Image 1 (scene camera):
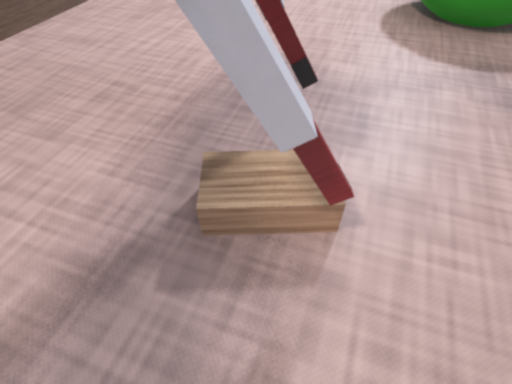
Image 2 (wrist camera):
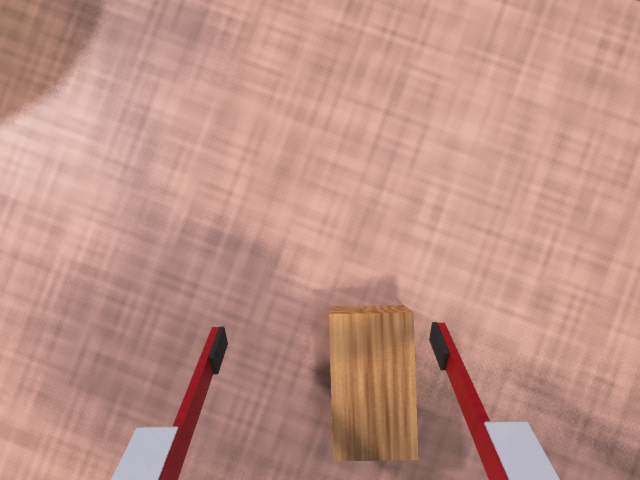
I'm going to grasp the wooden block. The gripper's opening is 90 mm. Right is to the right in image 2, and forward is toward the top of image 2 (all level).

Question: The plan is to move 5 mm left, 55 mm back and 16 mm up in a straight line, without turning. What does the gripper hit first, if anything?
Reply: Nothing
